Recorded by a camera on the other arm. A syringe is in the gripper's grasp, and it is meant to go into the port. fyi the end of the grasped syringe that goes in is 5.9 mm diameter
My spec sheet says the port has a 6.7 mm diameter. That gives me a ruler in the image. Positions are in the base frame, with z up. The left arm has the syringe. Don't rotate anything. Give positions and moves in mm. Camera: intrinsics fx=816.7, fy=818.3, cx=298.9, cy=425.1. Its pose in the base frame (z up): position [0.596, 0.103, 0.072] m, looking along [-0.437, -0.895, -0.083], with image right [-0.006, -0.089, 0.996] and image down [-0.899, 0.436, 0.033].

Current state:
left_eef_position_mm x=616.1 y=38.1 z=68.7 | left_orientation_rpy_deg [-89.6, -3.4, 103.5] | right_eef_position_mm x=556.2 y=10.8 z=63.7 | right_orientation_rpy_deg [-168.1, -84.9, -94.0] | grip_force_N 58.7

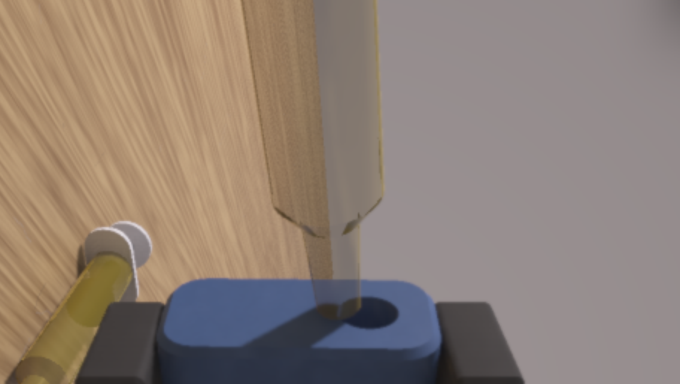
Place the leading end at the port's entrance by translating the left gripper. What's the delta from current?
x=-0.7 y=0.0 z=3.2

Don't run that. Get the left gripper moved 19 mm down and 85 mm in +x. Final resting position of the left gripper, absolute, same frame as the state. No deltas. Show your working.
Now at x=616.1 y=38.1 z=68.7
Move by x=85.0 y=0.0 z=-19.0
x: 616.1 + 85.0 = 701.1
y: 38.1 + 0.0 = 38.1
z: 68.7 - 19.0 = 49.7
Final answer: x=701.1 y=38.1 z=49.7
